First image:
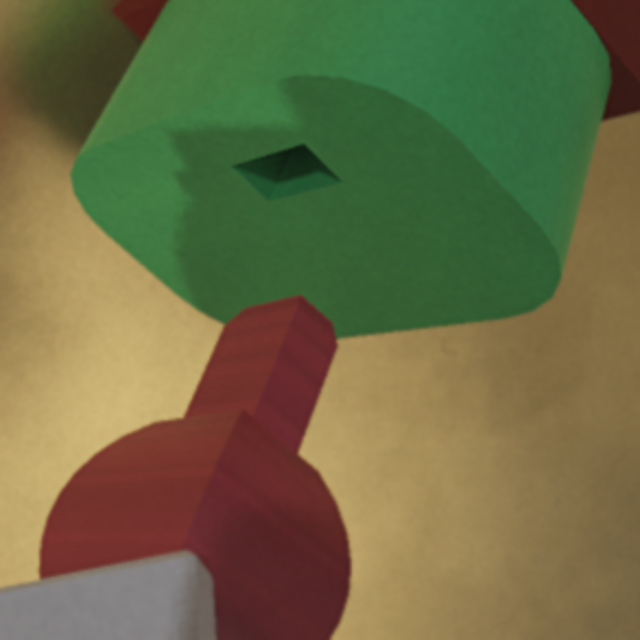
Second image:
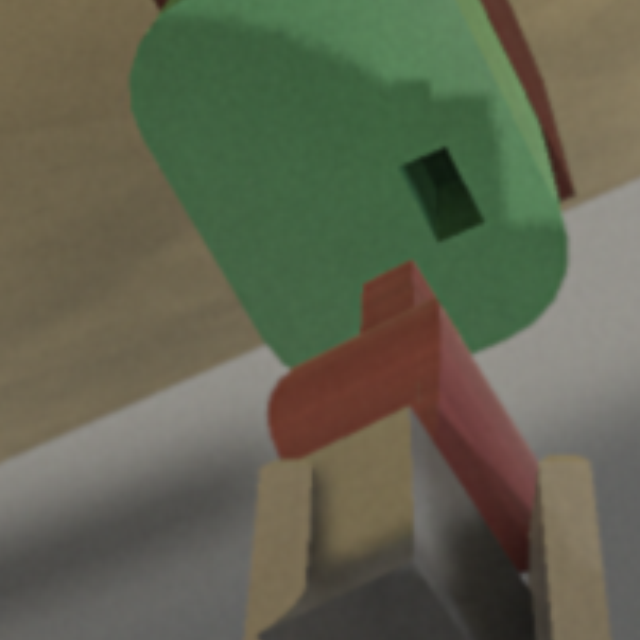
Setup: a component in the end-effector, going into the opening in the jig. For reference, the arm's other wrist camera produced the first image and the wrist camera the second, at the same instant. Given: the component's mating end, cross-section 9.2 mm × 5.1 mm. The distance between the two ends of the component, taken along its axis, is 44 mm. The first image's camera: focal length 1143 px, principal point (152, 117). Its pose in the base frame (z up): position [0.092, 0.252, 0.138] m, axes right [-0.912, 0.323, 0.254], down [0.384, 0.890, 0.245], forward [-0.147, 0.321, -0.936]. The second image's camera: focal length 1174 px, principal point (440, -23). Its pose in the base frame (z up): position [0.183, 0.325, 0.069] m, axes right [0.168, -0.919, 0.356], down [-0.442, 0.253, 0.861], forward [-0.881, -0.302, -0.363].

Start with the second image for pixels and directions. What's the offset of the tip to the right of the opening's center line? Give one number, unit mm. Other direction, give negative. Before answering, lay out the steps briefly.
Tip at (411, 298), opening at (441, 195)
Gap along the axis ≈ 12.8 mm
Pushed straight in, it lands at (412, 230)
Its miss has a component of 29.9 px to the left
Scale that way ≈ 9.74 px/mm
Offset = 29.9 / 9.74 = 3.1 mm
=> -3.1
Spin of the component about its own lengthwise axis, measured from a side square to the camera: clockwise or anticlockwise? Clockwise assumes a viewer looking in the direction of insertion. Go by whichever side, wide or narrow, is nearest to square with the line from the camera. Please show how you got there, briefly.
Across its tip, its midline runs from (393, 307) to (430, 288)
Square to the camera, that would run from (390, 298) to (433, 297)
So it's rolled about 27° anticlockwise
=> anticlockwise
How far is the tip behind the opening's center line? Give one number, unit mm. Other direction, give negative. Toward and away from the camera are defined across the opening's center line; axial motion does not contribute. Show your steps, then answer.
The second image: tip at (411, 298), opening at (441, 195)
The first image: tip at (287, 314), opening at (285, 173)
Let g be the gap along the axis, d the offset away from the second image's camera, and s the offset to the right in the second image
s ≈ -3.1 mm
In the second image it looks 9.2 mm out along the axis: 0.45 g + 0.89 d + 0.03 s = 9.2
In the first image it looks 11.0 mm out along the axis: 0.83 g - 0.29 d - 0.48 s = 11.0
Solving: g = 12.8 mm, d = 3.9 mm
=> 3.9
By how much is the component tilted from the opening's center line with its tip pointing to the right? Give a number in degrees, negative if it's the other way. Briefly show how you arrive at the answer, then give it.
Tip at (411, 298)
30 mm back along its center line: (418, 539)
If it were straight, that would be at (409, 536)
The difference has a component of 9.0 px to the right
At about 14.68 px/mm, that's 9.0 / 14.68 = 0.6 mm
Its rear end leans asin(0.6 / 30) = 1° that way, so its tip points to the left
=> -1
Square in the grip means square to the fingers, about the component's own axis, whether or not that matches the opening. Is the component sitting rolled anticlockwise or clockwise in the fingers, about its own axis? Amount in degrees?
28° anticlockwise
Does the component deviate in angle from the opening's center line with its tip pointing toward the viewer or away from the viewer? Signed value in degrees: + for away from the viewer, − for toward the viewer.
0
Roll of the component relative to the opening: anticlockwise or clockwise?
anticlockwise
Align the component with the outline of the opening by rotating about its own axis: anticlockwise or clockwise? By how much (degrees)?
3° clockwise
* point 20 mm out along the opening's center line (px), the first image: (203, 358)
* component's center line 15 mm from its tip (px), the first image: (223, 472)
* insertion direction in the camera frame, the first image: [0.40, -0.73, 0.55]
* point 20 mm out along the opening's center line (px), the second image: (446, 301)
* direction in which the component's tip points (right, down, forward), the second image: [-0.04, -0.29, 0.96]
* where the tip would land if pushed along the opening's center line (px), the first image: (334, 199)
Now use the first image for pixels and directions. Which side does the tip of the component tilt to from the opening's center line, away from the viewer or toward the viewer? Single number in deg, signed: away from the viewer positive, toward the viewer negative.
1
